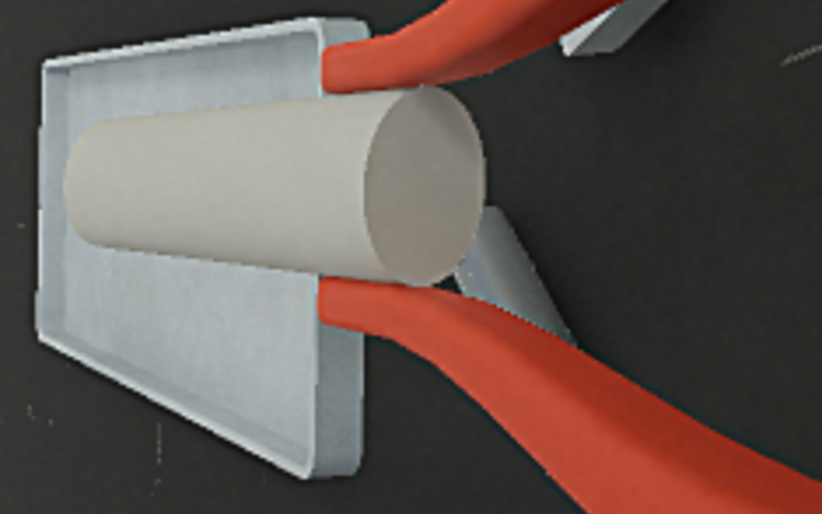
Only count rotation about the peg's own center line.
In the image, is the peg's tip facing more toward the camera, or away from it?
Away
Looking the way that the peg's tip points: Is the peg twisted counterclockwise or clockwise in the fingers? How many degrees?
Clockwise, 4°
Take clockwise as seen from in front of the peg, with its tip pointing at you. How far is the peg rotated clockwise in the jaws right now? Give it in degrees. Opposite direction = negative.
-4
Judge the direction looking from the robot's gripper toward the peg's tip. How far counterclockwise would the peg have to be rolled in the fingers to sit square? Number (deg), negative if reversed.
4
